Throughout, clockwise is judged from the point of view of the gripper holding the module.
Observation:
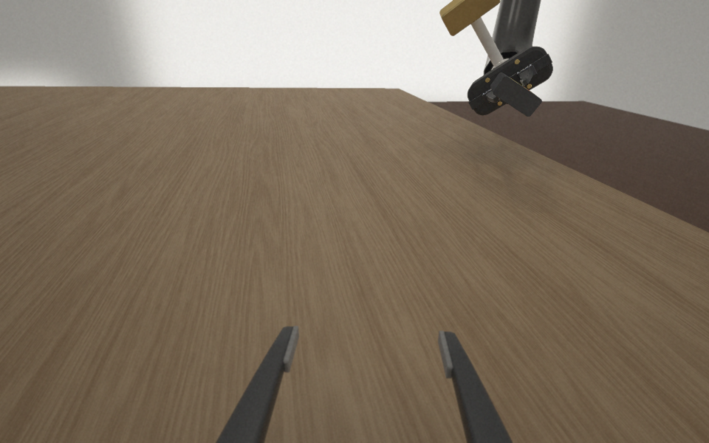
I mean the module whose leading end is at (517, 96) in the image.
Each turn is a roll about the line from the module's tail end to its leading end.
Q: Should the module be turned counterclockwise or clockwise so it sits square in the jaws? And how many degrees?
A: Counterclockwise, 25 deg

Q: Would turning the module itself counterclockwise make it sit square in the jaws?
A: Yes

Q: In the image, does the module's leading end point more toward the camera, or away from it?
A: Toward
